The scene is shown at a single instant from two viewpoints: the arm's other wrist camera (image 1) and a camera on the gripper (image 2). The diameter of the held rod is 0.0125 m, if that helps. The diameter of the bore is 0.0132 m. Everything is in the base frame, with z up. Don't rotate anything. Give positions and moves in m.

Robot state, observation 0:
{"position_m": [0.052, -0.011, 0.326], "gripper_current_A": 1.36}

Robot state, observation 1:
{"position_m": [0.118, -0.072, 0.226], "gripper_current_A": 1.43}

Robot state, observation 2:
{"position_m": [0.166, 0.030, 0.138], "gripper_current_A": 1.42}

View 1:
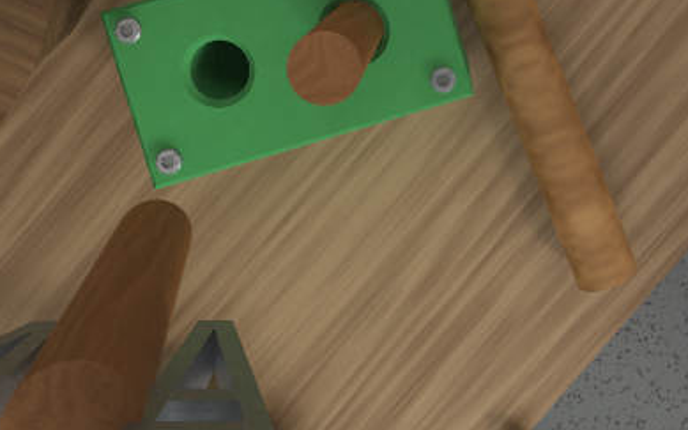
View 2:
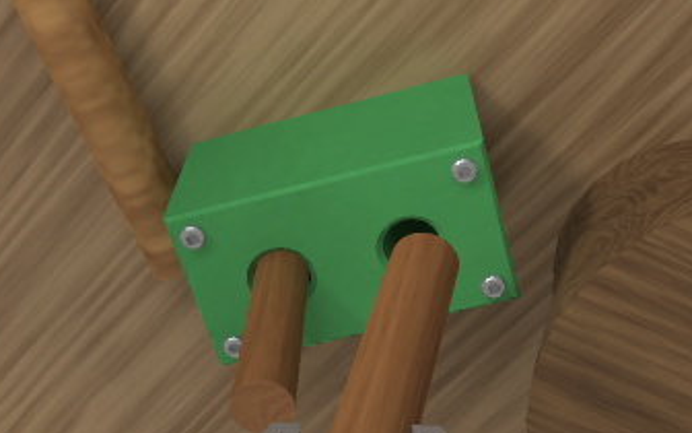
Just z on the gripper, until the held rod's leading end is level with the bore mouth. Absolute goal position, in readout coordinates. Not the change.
[0.166, 0.030, 0.092]
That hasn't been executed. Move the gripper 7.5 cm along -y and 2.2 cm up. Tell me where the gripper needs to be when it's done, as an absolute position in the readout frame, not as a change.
[0.166, -0.045, 0.160]
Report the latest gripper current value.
1.42 A
